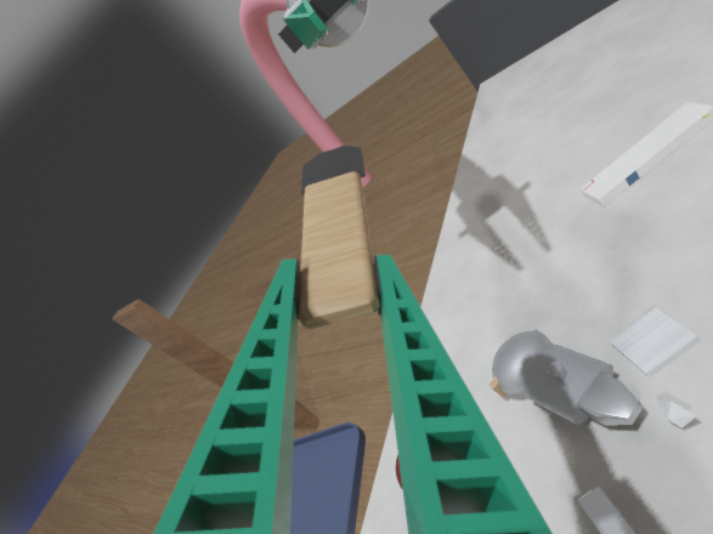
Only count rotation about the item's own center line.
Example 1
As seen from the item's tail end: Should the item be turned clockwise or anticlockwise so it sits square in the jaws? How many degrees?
Clockwise, 17 degrees
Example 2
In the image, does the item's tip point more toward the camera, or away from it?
Away
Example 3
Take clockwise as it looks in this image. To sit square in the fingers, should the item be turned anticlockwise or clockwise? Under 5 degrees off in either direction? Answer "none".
Clockwise
